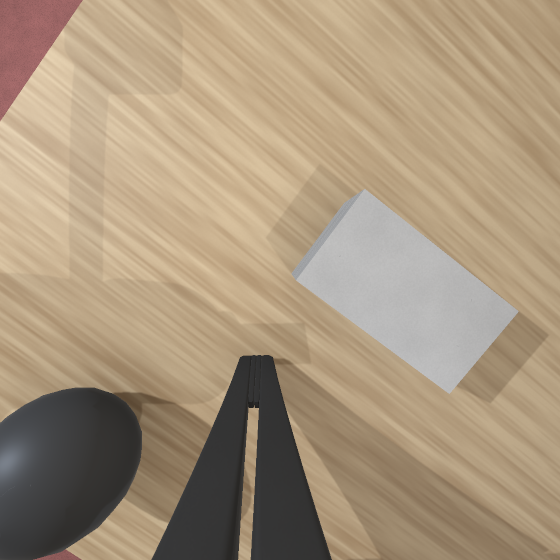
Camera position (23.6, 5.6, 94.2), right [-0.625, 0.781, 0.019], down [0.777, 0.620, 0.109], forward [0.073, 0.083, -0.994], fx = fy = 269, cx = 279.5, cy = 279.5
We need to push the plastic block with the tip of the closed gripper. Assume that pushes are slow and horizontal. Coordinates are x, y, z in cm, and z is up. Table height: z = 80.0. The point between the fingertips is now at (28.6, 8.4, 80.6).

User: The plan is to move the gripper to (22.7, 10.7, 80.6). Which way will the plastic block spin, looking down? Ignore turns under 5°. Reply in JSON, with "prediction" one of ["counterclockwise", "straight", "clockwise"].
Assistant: {"prediction": "straight"}
